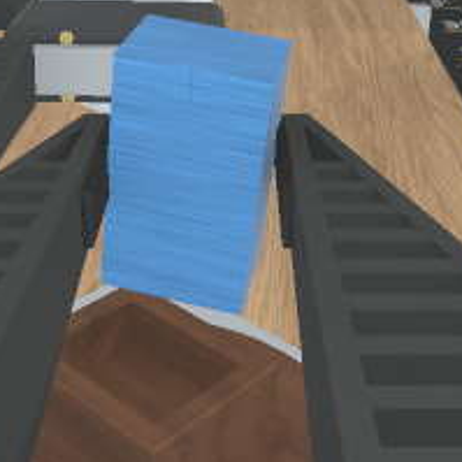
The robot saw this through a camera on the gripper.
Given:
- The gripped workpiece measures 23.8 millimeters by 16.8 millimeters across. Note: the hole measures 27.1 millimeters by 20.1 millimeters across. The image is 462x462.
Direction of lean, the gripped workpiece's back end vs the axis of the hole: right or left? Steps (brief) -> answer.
Lower end at [183, 269]
30 mm back along its center line: [199, 115]
If it were straight, that would be at [185, 107]
The difference has a component of 13.6 px right
At about 6.33 px/mm, that's 13.6 / 6.33 = 2.1 mm
Its back end leans asin(2.1 / 30) = 4° that way, so its lower end points left
Final answer: right
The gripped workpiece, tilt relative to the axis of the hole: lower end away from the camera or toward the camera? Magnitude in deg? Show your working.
Lower end at [183, 269]
30 mm back along its center line: [199, 115]
If it were straight, that would be at [185, 107]
The difference has a component of 6.9 px toward the camera
At about 2.43 px/mm, that's 6.9 / 2.43 = 2.8 mm
Its back end leans asin(2.8 / 30) = 5° that way, so its lower end points away from the camera
Final answer: away, 5°
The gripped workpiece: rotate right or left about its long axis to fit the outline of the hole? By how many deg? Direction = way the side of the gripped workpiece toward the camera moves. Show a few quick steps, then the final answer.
Across its lower end, its midline runs from [116, 254] to [250, 284]
Matched to the hole, that would run from [136, 237] to [234, 304]
So it's rolled about 30° right
Final answer: left, 30°
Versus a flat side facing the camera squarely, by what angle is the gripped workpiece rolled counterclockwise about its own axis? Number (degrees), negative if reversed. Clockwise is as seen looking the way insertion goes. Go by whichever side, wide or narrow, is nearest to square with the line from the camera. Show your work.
Across its lower end, its midline runs from [116, 254] to [250, 284]
Square to the camera, that would run from [113, 262] to [251, 276]
So it's rolled about 11° clockwise
Final answer: -11
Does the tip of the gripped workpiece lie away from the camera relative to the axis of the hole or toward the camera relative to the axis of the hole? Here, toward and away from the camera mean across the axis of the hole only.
away
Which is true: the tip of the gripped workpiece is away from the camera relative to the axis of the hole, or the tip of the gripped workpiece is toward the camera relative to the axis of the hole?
away
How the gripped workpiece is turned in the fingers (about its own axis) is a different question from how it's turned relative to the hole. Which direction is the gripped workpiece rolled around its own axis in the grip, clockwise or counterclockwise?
clockwise
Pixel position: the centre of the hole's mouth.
[142, 353]
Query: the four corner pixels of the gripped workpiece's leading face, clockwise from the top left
[131, 228], [259, 256], [240, 315], [100, 283]
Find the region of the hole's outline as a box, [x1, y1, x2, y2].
[44, 297, 241, 422]
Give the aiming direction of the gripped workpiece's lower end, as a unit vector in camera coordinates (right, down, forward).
[-0.11, 0.89, 0.45]
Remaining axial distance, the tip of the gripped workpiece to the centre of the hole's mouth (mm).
12.7 mm
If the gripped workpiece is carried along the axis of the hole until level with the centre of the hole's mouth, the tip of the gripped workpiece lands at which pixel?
[182, 331]
